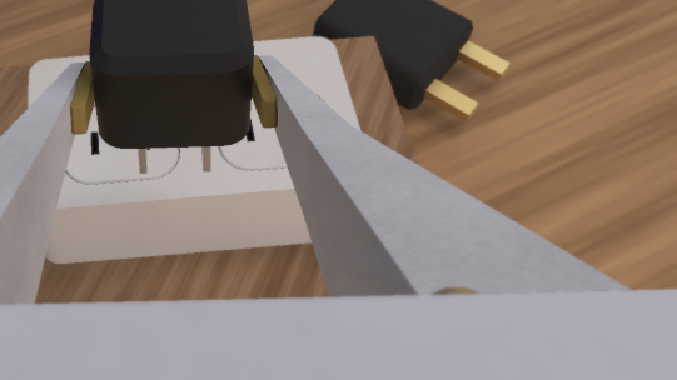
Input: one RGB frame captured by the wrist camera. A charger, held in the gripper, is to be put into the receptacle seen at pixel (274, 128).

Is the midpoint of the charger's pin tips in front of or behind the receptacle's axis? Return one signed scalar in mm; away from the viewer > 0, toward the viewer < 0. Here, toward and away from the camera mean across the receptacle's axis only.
-30.5

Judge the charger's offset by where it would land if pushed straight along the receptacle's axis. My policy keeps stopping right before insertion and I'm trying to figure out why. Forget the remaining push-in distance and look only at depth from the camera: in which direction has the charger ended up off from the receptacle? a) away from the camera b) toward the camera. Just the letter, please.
b

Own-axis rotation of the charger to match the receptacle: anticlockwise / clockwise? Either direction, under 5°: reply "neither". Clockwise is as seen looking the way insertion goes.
neither

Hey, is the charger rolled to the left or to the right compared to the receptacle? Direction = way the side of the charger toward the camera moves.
left

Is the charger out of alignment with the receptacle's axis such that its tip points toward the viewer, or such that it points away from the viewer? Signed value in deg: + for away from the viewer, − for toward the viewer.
-8

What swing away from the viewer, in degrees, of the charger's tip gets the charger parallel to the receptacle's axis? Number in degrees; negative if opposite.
8

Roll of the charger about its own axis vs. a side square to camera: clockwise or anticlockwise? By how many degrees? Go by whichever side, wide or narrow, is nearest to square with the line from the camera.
0°
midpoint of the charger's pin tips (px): (174, 161)
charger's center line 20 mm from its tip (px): (172, 92)
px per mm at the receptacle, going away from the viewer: 3.3
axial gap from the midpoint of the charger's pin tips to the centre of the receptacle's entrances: 29.3 mm
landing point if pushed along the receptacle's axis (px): (176, 228)
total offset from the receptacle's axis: 37.4 mm
